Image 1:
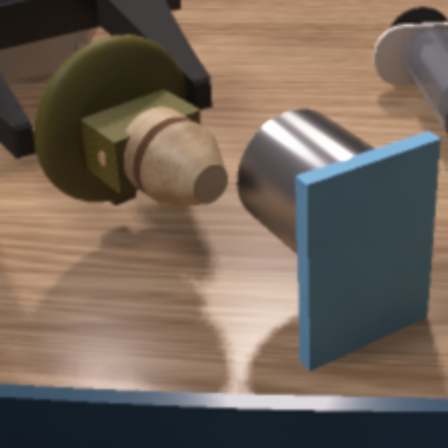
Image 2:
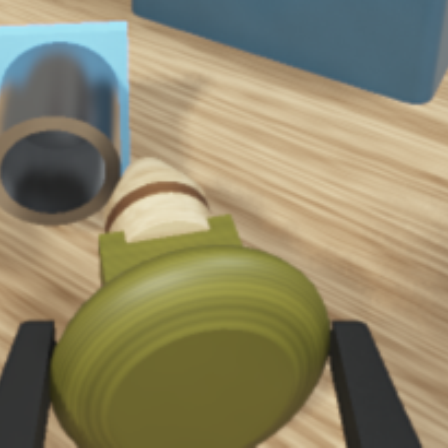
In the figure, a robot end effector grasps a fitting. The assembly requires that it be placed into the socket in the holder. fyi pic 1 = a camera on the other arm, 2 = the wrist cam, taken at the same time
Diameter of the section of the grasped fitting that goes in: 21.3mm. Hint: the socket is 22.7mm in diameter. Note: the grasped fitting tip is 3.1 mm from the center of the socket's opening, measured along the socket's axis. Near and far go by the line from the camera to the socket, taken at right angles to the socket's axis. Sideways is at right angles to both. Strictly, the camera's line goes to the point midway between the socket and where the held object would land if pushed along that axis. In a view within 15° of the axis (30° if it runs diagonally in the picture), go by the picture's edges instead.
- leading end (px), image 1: (210,184)
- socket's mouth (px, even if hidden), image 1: (290,167)
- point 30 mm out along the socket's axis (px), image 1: (229,120)
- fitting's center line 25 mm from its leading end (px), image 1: (152,146)
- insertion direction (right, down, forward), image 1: [0.59, 0.46, -0.66]
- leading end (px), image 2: (145,176)
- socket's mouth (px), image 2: (52,172)
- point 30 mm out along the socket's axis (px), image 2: (42,287)
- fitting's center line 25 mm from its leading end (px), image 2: (169,268)
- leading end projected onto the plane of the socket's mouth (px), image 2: (145,166)
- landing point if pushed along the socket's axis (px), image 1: (217,190)
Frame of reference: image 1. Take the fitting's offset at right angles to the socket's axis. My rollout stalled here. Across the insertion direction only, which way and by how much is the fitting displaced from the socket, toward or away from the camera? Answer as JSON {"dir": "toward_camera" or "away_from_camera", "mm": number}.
{"dir": "toward_camera", "mm": 13.2}
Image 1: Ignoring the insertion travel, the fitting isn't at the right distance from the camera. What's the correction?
Move it farther from the camera.
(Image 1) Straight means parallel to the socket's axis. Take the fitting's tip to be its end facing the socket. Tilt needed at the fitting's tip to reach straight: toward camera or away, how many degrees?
Toward, 5°
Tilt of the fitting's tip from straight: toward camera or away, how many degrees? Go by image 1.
Away, 5°
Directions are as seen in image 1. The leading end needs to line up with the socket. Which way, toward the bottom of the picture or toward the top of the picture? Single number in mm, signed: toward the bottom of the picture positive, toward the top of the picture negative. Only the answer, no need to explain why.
-15.0
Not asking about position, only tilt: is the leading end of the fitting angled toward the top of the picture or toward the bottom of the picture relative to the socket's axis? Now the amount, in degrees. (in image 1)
up, 5°
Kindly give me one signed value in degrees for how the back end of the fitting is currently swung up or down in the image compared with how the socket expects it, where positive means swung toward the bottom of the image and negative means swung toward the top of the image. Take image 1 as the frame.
+5°
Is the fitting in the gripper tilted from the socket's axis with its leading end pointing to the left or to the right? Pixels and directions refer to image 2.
left
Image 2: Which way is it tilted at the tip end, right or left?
left
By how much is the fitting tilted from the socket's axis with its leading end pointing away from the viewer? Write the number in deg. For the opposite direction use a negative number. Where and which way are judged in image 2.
1
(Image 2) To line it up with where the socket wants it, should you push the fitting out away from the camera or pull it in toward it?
Push out
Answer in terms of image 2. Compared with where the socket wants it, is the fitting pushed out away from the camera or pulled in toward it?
Pulled in
